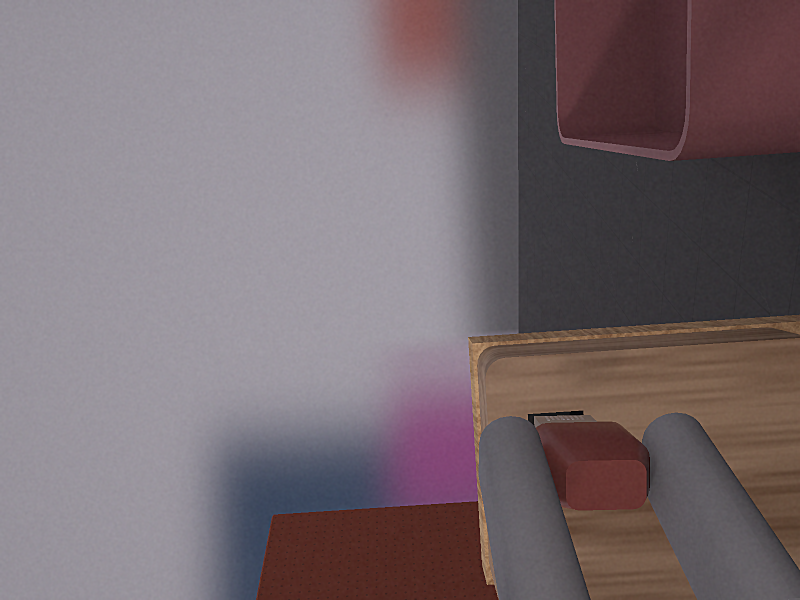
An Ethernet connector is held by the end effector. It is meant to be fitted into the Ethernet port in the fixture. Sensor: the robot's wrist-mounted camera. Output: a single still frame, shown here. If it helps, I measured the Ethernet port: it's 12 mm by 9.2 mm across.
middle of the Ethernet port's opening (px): (556, 428)
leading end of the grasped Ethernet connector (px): (562, 431)
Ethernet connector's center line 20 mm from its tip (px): (584, 458)
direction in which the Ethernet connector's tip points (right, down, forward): [0.00, -0.08, 1.00]

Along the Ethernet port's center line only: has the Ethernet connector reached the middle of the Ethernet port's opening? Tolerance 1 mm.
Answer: no
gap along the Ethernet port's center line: 6 mm
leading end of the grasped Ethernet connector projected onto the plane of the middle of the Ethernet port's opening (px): (556, 424)
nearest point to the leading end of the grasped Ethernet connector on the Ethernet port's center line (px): (561, 434)

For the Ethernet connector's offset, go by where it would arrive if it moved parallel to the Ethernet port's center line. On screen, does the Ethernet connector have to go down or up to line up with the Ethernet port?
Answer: Down

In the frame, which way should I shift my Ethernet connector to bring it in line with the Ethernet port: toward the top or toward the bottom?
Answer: bottom

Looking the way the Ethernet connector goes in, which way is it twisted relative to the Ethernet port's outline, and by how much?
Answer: Clockwise, 3°

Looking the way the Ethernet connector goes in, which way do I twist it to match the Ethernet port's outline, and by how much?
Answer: Counterclockwise, 3°
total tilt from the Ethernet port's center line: 0 degrees
